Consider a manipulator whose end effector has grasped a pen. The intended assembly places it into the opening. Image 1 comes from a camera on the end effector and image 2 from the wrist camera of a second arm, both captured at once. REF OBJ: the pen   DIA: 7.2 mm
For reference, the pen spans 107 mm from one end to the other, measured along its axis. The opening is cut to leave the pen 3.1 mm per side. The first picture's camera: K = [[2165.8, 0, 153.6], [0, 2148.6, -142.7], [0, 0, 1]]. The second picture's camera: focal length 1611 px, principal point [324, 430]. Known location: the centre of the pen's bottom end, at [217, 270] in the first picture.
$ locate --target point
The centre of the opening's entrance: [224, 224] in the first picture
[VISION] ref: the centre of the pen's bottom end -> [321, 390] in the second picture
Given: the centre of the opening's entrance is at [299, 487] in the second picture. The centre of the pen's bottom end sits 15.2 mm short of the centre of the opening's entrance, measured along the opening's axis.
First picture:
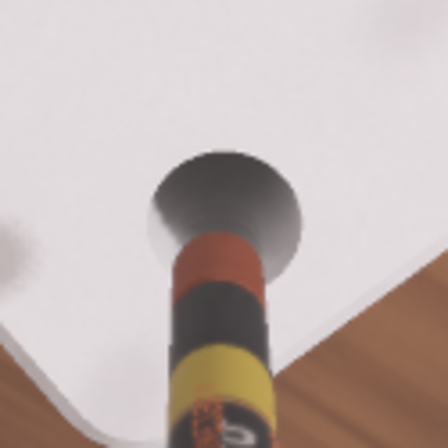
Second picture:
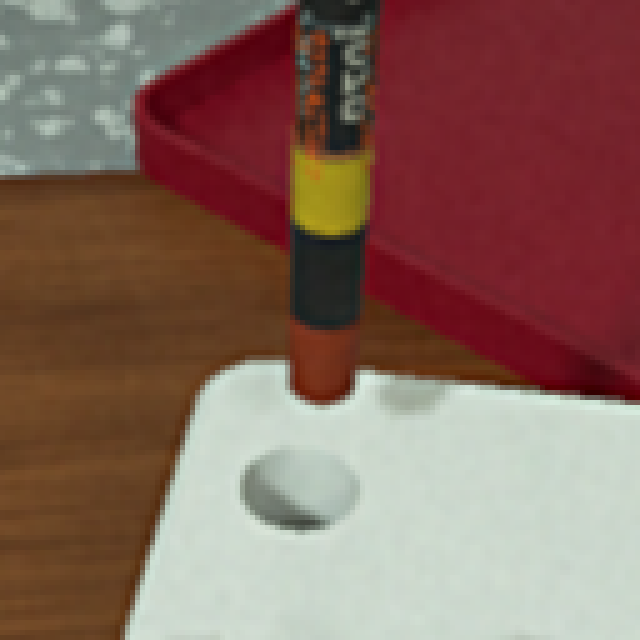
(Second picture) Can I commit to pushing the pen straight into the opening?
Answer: Yes. It's lined up and straight, so guide it straight in.
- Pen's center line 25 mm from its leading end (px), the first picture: [221, 412]
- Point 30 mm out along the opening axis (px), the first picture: [229, 374]
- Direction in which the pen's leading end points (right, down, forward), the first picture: [0.02, -0.20, 0.98]
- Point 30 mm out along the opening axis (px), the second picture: [307, 268]
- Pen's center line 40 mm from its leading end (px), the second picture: [337, 41]
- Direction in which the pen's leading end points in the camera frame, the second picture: [-0.04, 0.74, 0.67]
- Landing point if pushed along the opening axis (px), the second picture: [316, 494]
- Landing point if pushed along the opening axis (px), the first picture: [216, 202]
